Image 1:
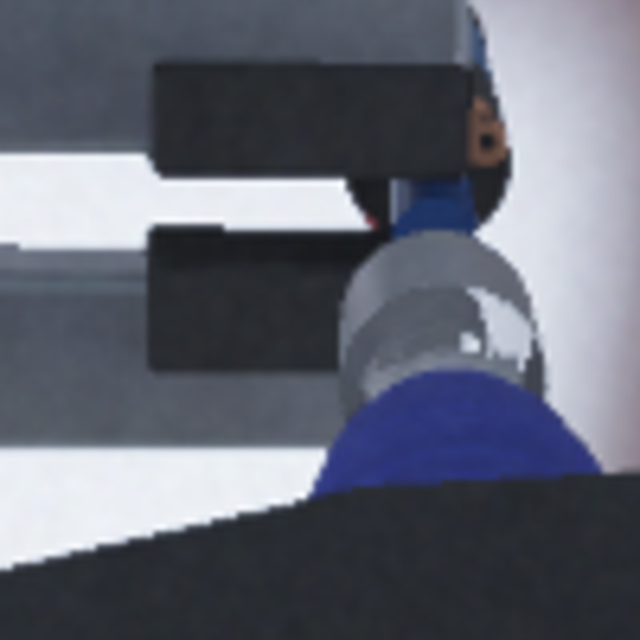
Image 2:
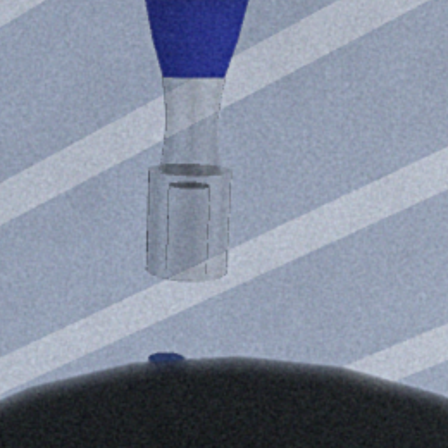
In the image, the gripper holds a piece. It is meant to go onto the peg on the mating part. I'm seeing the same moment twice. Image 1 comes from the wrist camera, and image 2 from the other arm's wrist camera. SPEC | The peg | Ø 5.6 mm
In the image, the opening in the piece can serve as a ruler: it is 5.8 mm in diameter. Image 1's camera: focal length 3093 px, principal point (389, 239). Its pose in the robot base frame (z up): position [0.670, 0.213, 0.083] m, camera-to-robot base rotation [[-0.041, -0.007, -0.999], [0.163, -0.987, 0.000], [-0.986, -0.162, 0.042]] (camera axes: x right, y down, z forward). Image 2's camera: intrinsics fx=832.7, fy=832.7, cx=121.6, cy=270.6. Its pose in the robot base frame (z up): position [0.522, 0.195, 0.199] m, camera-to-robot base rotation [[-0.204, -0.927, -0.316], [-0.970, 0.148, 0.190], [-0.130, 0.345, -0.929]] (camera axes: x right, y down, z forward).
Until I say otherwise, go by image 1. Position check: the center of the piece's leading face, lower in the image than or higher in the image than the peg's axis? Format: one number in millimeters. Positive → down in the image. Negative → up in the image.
2.3
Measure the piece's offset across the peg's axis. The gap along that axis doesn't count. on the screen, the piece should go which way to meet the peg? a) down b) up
b
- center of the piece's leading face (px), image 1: (437, 324)
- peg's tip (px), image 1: (435, 239)
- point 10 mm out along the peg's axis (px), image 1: (439, 274)
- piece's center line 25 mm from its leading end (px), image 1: (449, 438)
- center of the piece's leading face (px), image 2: (186, 271)
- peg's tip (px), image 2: (167, 358)
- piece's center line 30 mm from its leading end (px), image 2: (194, 54)
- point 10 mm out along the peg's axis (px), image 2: (169, 294)
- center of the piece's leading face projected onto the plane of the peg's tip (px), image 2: (182, 359)
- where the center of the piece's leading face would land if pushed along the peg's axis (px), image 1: (432, 273)
